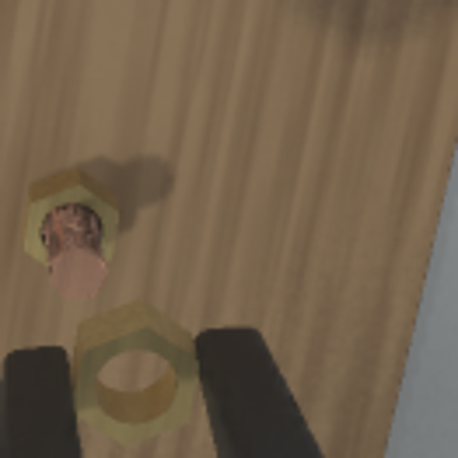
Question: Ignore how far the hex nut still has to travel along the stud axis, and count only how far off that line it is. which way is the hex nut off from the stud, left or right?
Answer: right

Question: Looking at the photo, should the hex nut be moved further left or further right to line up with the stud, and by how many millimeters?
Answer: Further left, 3 mm

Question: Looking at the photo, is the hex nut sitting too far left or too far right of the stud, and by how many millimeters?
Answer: Too far right, 3 mm

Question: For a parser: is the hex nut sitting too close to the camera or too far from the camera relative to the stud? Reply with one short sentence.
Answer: It is too close to the camera.

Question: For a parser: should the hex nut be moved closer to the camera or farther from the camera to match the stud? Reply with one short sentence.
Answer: It should be moved farther from the camera.

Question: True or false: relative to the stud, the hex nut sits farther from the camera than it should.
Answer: False
